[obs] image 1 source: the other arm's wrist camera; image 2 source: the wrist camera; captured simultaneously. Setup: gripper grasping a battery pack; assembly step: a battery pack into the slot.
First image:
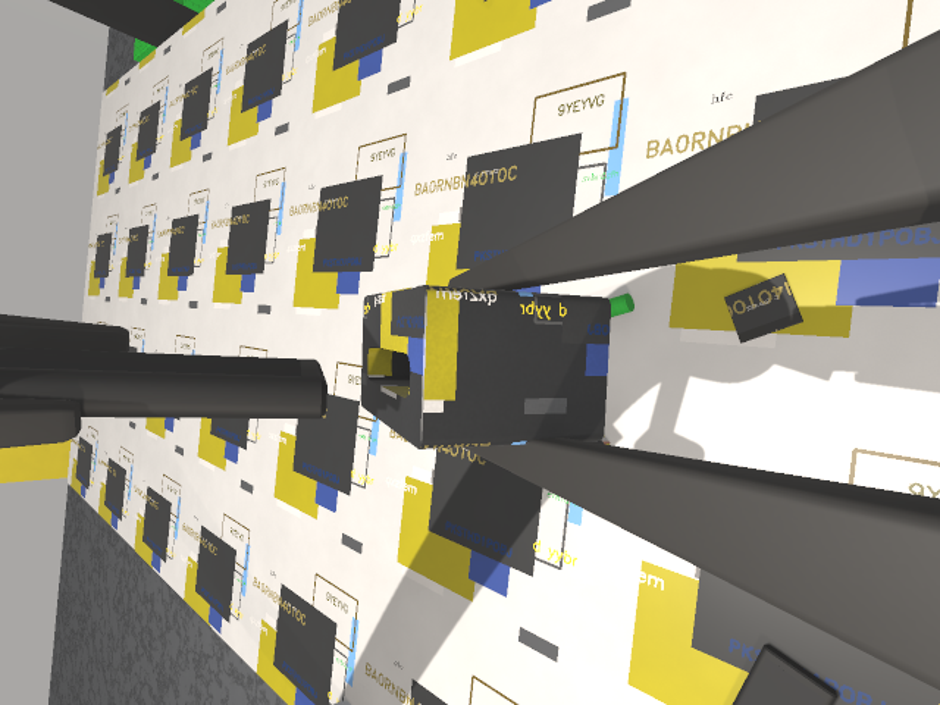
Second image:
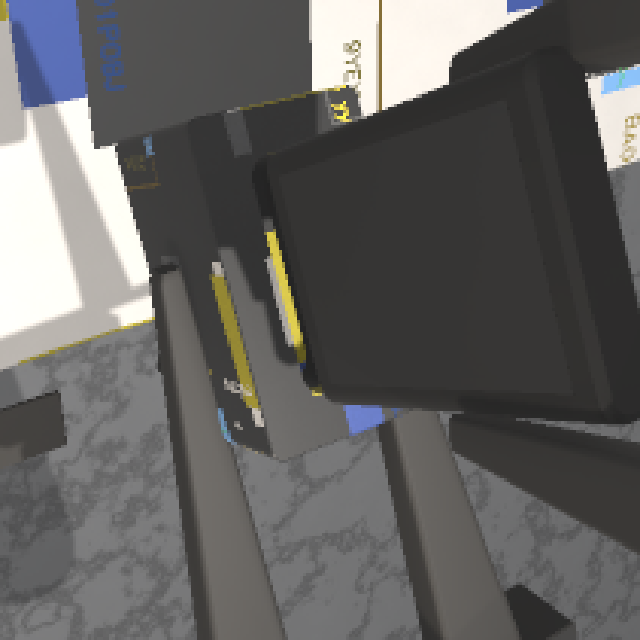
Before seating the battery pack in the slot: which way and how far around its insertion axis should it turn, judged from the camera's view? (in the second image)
counterclockwise 2°

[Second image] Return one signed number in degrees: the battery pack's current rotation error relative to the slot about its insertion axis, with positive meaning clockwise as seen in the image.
2

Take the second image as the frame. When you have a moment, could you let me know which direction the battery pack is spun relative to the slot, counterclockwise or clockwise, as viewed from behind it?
Clockwise

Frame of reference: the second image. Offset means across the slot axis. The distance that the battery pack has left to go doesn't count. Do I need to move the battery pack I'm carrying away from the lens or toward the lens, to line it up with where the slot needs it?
I need to move it away from the lens.

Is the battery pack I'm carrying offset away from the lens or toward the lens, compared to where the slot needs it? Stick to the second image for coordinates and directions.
It's offset toward the lens.

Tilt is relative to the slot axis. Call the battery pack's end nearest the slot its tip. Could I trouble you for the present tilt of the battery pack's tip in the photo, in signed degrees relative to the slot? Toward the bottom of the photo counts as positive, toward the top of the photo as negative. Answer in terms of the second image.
+5°

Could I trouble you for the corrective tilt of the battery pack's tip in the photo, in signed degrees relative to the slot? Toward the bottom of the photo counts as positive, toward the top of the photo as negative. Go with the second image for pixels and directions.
-5°

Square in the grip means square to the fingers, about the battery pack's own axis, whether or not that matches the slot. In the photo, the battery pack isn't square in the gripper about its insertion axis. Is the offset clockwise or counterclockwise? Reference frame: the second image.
Counterclockwise

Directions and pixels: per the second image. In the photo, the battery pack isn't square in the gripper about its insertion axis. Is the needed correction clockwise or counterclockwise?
Clockwise
